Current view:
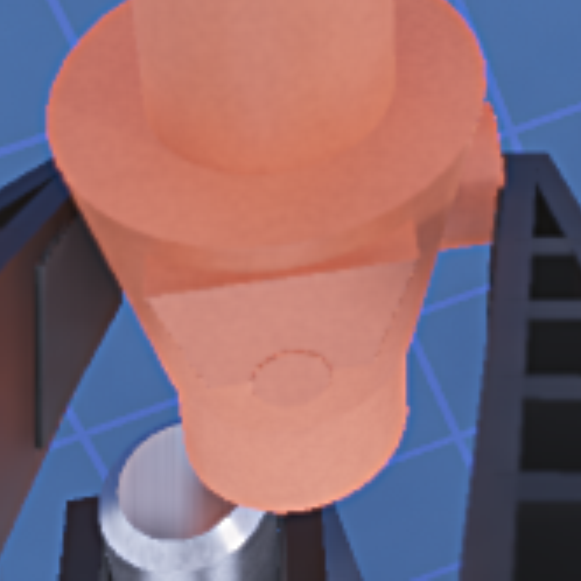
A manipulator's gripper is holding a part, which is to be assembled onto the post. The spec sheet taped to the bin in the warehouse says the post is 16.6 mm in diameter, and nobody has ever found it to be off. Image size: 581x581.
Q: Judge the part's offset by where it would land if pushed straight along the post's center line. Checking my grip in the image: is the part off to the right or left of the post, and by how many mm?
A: Right, 11.5 mm
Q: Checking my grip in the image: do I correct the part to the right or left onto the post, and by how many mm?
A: Left, 11.5 mm
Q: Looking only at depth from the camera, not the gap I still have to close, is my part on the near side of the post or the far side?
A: It's on the far side.
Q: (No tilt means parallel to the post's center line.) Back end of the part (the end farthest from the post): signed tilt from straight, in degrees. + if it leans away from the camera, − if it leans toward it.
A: 5°
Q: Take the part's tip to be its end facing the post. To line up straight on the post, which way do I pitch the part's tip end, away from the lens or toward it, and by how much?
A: Away from the lens, 5°
